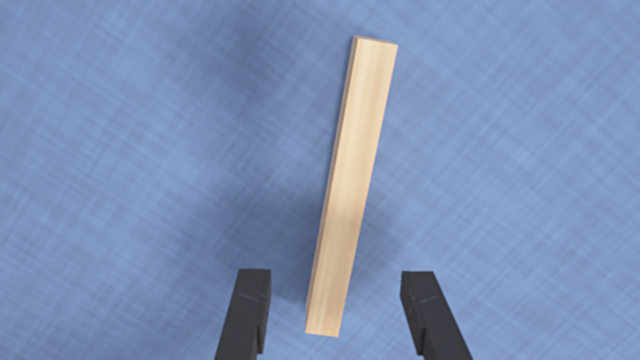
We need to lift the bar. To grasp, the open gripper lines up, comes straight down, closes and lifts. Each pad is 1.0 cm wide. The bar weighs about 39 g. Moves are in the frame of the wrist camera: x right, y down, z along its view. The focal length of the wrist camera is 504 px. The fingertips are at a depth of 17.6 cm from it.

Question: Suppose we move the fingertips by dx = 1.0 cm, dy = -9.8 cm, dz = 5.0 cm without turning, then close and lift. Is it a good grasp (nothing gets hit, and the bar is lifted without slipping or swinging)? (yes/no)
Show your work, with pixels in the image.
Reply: Open fingertips: (303, 40) and (403, 42)
Their height above the table: 1.4 cm
Way in: clear.
The fingers overlap it by 1.2 cm from their tips.
Width at the pads: 1.7 cm
Once gripped, the pads press on it head-on.
Weight: about 39 g
Center of mass: (345, 193), 7.3 cm horizontally from the middle of where it's gripped
The pads can hold that.
Answer: yes

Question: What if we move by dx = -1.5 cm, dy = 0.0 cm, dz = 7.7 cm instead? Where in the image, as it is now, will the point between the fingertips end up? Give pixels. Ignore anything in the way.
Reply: (301, 251)

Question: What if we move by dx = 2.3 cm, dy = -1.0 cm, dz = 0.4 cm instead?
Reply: (400, 252)

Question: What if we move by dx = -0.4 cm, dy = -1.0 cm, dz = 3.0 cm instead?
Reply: (324, 244)

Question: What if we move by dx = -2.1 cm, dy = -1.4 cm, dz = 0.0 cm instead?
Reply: (274, 242)
